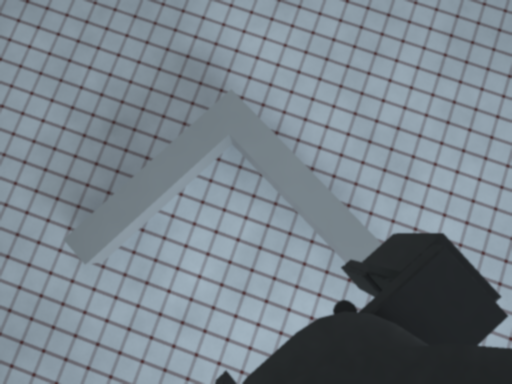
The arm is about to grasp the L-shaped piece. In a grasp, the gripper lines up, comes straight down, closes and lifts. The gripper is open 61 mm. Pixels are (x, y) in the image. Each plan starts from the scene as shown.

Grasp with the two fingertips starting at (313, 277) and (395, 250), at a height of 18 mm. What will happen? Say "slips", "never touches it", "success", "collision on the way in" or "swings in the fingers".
slips

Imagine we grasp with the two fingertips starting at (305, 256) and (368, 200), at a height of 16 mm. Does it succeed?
Yes.

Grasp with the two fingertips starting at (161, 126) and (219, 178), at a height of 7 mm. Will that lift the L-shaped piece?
Yes.

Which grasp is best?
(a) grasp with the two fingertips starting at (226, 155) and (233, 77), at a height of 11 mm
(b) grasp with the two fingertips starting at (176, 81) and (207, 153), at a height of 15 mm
(a)

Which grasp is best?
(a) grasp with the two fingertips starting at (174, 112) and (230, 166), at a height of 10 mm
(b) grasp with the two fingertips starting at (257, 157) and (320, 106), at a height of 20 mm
(a)
